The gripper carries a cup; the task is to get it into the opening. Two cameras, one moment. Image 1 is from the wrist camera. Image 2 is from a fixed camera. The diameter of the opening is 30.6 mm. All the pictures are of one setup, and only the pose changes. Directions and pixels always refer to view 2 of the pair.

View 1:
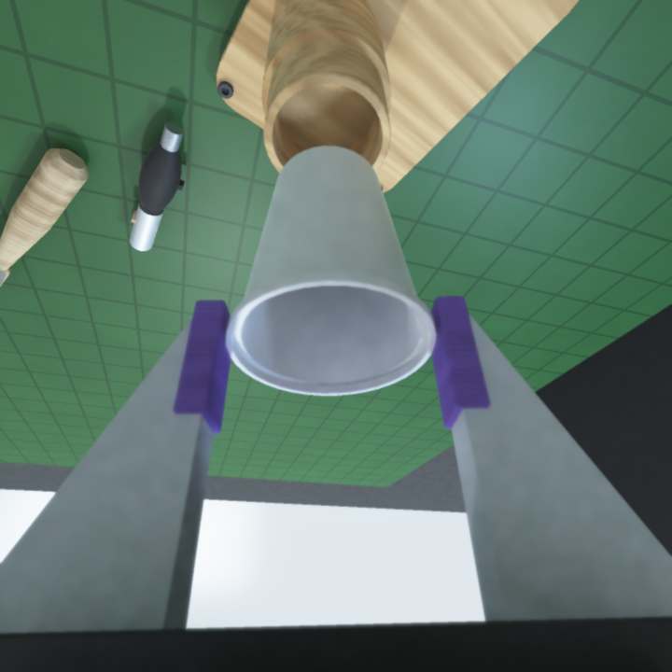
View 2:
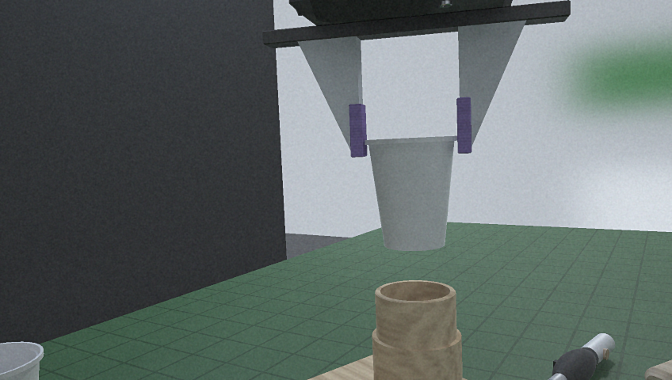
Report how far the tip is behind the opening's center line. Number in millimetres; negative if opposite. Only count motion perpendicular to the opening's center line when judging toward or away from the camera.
2.0

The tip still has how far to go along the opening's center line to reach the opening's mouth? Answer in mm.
20.0 mm

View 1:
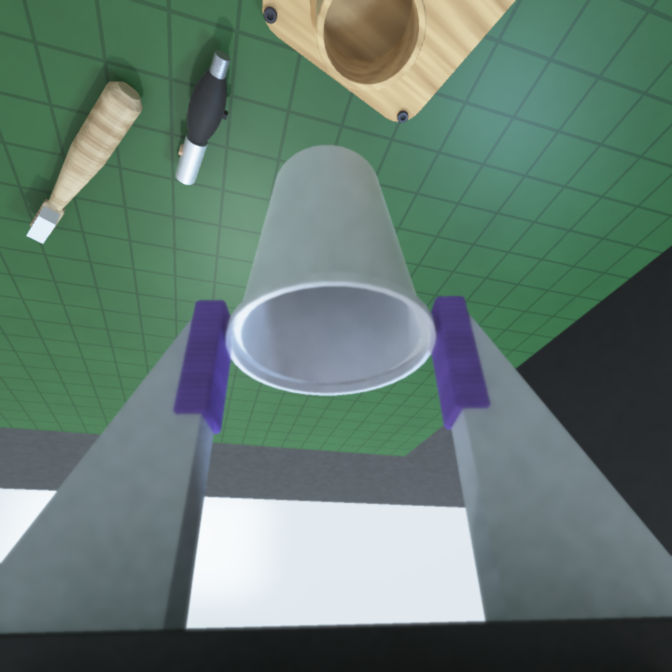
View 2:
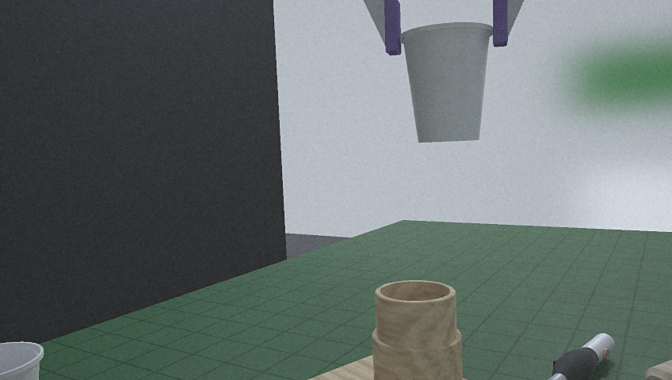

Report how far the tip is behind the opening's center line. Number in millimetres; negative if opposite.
9.4

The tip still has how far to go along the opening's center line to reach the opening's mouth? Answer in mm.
64.9 mm

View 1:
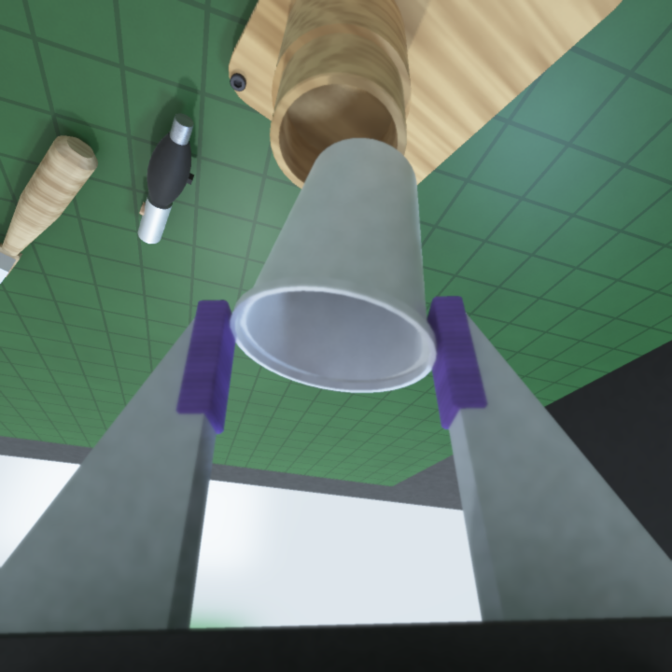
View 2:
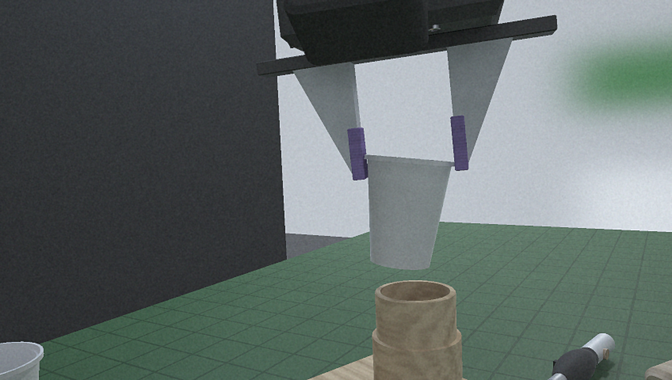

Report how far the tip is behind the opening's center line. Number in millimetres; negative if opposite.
4.1

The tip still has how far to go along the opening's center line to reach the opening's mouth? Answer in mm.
11.6 mm
